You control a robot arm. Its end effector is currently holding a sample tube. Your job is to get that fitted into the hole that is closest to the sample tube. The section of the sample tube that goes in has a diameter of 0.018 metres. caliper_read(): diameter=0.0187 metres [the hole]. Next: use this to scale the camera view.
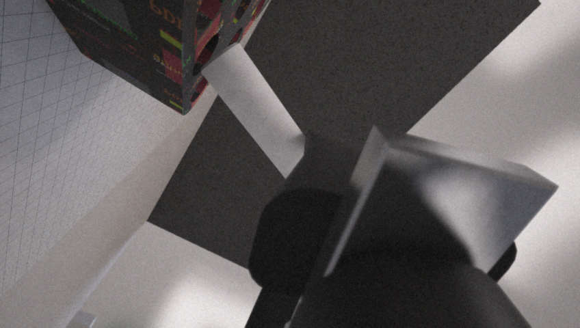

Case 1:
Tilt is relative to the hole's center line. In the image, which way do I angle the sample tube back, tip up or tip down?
Tip down

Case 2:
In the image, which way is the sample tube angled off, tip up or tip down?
Tip up

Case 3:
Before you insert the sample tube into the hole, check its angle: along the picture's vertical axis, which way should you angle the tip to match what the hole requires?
Down

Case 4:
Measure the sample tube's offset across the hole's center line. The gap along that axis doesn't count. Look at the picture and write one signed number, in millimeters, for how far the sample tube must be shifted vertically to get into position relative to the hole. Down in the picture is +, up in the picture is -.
+2 mm

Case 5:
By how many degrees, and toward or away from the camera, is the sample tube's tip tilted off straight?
5.1 degrees, toward the camera.
